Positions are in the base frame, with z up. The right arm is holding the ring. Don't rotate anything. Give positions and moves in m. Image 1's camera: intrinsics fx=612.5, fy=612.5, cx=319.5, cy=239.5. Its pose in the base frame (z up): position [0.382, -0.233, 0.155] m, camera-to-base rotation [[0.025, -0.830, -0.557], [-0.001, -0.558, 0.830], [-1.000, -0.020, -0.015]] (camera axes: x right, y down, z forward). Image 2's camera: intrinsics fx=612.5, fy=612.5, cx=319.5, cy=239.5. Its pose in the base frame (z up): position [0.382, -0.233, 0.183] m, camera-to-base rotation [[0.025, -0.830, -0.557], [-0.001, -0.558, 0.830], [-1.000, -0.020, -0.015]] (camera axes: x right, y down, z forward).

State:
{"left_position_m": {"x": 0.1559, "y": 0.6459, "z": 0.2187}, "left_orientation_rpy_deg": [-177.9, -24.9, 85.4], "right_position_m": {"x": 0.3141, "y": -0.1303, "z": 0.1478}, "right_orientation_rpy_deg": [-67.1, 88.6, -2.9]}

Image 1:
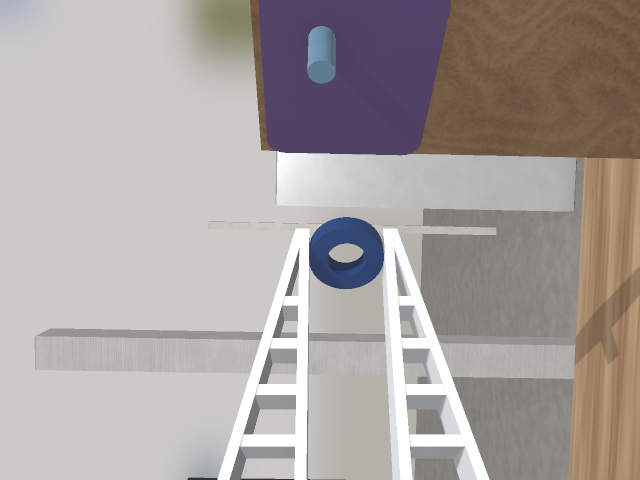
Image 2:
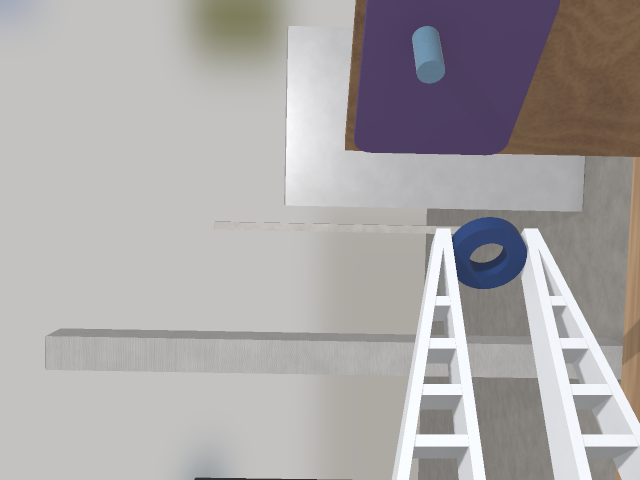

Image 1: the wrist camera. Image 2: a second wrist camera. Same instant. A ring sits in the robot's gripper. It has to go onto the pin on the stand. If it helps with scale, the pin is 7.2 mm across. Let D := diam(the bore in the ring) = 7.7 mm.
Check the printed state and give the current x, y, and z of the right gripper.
{"x": 0.3141, "y": -0.1303, "z": 0.1478}
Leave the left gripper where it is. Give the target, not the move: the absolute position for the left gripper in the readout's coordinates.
{"x": 0.1559, "y": 0.6459, "z": 0.2187}
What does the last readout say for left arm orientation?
[-177.9, -24.9, 85.4]
